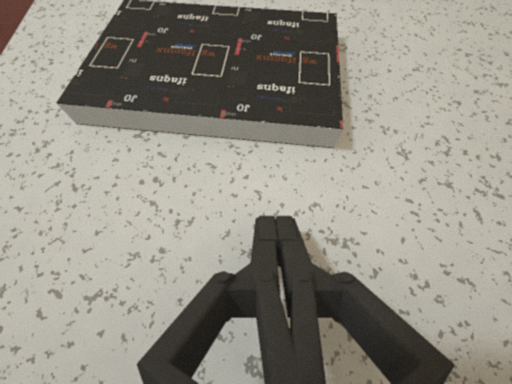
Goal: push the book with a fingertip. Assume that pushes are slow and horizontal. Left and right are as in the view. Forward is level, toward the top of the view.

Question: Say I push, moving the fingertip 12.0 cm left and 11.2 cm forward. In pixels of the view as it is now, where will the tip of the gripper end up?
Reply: [106, 82]

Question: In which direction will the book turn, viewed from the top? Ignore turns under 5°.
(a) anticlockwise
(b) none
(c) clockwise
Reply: c
